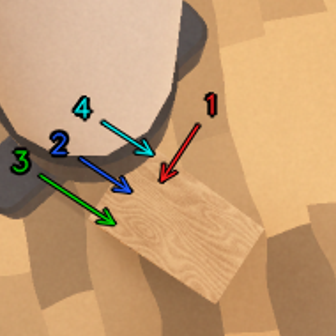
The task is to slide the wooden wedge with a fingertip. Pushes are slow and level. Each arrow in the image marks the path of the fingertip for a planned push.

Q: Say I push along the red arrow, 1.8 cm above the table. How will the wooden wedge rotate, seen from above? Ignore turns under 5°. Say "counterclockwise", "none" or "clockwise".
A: counterclockwise
